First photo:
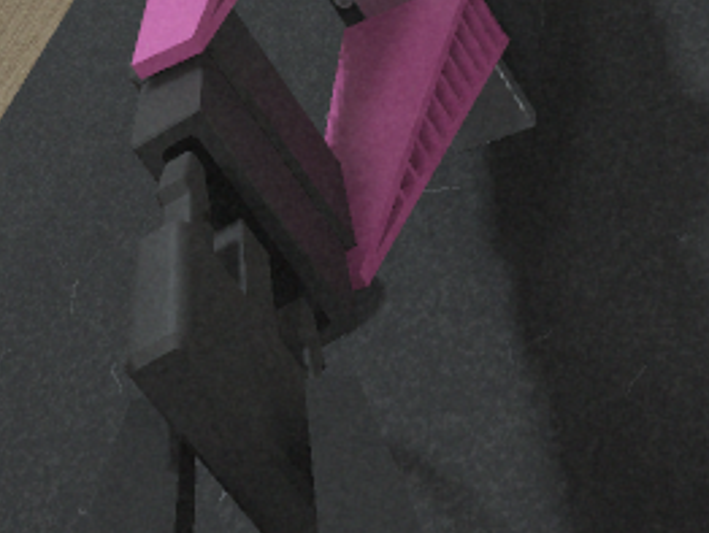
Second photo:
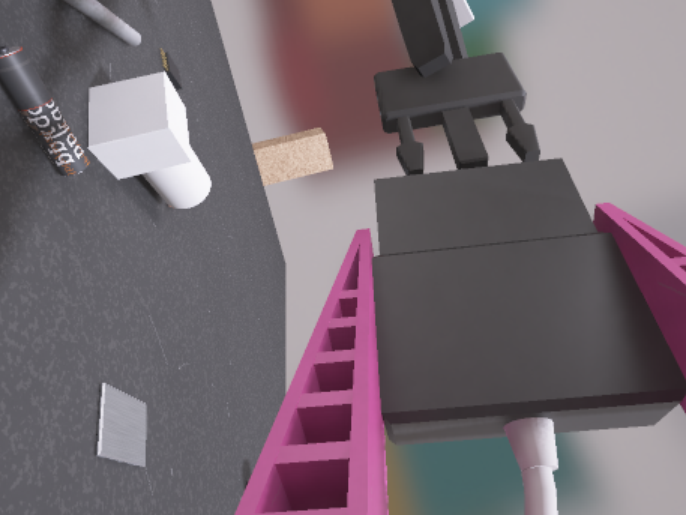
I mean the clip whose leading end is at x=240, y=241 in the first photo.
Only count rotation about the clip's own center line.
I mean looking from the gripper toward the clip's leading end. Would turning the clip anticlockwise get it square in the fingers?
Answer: no
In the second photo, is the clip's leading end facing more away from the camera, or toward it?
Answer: toward
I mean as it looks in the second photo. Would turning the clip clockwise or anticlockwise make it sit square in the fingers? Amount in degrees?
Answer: 26.2° anticlockwise
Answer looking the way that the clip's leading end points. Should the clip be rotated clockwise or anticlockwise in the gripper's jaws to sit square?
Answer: clockwise
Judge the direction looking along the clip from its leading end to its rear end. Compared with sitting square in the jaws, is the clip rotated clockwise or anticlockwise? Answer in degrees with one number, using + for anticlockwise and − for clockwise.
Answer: -26.2
